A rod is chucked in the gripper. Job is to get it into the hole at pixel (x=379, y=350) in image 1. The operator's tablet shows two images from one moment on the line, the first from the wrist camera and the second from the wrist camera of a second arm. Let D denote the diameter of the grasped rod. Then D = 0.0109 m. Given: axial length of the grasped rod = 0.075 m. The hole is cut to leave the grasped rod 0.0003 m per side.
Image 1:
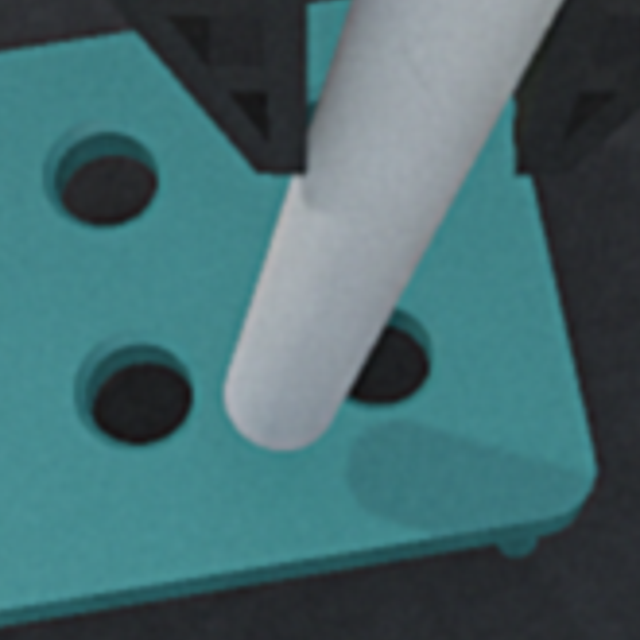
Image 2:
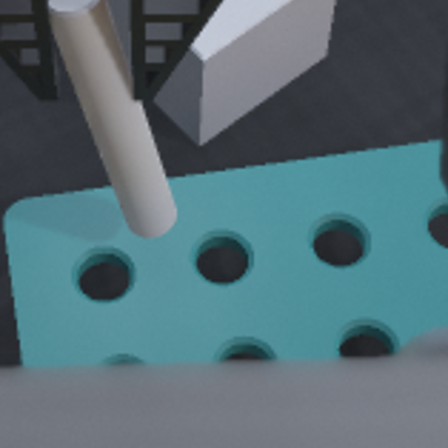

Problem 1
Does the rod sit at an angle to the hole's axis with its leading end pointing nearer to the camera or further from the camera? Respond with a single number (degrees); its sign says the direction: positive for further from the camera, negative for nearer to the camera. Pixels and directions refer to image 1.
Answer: 2

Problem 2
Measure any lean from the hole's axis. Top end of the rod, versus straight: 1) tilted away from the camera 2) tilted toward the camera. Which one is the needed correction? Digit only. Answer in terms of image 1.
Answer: 1

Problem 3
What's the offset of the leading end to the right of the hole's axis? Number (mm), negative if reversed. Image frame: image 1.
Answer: -10.2

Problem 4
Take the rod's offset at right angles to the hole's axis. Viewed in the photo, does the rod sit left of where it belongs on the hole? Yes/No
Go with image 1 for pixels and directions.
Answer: Yes

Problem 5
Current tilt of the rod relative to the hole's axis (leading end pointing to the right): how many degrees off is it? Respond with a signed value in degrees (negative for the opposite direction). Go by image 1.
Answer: -11

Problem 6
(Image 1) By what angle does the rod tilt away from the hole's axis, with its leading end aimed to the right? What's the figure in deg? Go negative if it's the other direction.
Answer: -11

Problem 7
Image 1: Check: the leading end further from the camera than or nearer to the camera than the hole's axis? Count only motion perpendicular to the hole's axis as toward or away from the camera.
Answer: nearer

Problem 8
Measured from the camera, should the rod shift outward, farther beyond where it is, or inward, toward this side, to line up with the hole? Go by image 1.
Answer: Outward
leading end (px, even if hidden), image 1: [279, 399]
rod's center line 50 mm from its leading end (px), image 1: [396, 129]
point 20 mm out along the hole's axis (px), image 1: [386, 256]
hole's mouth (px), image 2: [103, 274]
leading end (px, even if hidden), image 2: [152, 217]
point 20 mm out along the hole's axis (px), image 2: [101, 229]
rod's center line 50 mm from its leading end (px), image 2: [101, 77]
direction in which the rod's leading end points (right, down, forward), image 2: [0.20, 0.55, 0.81]
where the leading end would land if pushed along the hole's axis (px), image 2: [151, 237]
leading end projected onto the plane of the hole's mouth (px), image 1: [282, 432]
